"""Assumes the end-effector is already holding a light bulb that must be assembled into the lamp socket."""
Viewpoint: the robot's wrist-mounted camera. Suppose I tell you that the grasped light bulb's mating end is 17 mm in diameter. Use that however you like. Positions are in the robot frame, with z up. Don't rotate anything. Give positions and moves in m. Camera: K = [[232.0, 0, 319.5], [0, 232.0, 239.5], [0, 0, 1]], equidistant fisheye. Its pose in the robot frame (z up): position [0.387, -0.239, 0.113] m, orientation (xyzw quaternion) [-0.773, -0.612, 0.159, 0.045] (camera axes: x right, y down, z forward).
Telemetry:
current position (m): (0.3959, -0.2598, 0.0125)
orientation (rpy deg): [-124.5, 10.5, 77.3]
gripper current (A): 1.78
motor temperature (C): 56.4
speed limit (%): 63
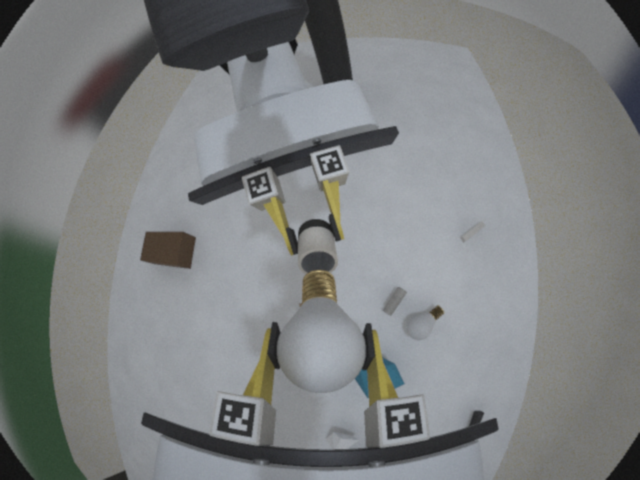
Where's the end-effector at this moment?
(0.3959, -0.2598, 0.0125)
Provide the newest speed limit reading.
63%
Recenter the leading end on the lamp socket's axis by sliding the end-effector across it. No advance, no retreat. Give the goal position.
(0.3940, -0.2586, 0.0155)
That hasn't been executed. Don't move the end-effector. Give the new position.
(0.3959, -0.2598, 0.0125)
